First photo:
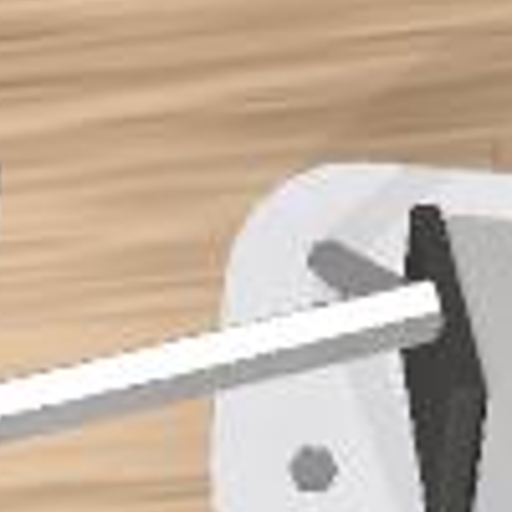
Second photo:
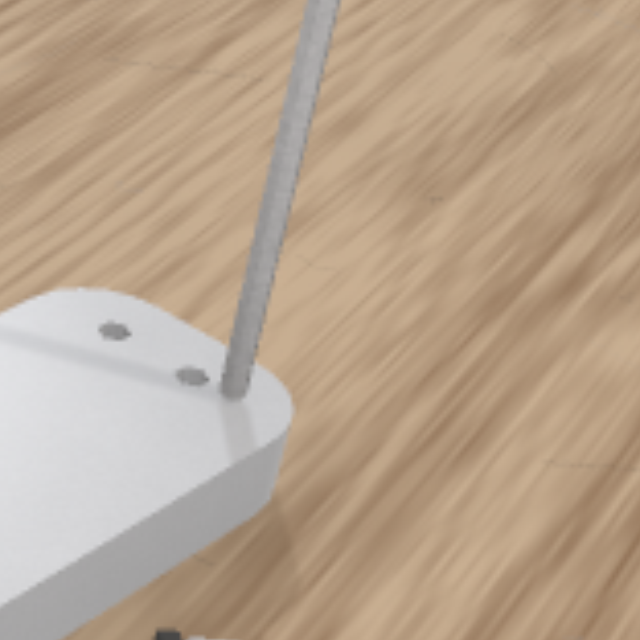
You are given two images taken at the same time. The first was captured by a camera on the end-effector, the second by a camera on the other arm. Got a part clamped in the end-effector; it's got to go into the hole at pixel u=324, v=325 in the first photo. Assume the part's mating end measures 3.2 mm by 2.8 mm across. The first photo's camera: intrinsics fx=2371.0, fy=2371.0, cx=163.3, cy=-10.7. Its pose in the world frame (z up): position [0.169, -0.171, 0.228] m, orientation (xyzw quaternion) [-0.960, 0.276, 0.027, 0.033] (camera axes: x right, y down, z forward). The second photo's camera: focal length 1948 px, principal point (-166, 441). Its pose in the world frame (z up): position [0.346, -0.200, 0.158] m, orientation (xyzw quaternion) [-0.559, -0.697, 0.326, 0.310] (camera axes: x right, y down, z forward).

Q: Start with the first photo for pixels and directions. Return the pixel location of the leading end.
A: (326, 258)

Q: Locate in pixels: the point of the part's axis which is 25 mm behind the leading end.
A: (344, 271)

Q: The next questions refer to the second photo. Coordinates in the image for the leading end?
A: (232, 393)

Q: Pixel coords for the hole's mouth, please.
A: (191, 376)

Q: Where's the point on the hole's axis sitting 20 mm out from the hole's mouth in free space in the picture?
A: (224, 223)

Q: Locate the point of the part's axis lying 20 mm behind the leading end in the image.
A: (267, 244)

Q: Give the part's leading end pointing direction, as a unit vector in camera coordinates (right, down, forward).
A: [-0.05, 0.77, 0.64]

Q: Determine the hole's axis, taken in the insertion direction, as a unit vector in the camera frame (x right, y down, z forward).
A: [-0.07, 0.80, 0.60]

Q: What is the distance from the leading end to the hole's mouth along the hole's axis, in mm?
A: 1

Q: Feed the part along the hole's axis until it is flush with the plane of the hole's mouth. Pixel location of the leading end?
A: (231, 397)

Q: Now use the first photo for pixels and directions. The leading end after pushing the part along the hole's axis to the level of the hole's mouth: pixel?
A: (326, 257)

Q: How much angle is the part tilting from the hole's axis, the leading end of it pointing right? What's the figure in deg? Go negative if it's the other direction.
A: -3

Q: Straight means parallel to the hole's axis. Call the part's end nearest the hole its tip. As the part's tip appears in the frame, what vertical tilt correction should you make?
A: Tip tilted up

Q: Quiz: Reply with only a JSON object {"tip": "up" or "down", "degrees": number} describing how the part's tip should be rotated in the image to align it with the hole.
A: {"tip": "up", "degrees": 2}

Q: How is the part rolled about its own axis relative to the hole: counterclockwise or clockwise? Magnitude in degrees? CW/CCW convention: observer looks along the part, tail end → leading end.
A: Unclear from this view: probably between 2 deg clockwise and 28 deg counterclockwise. A closer look or another angle would help.

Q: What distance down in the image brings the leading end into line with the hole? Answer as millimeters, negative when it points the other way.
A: 5

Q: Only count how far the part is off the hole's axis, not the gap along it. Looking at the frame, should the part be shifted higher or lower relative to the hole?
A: Lower
